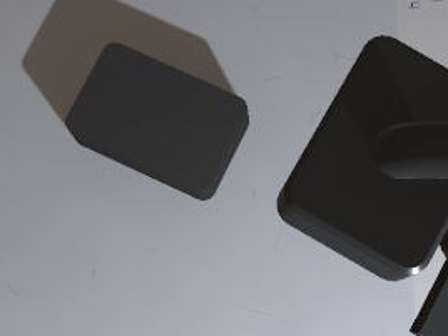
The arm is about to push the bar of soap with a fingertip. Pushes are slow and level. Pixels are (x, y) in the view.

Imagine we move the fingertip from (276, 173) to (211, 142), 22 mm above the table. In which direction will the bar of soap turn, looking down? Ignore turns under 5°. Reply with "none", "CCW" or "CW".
none
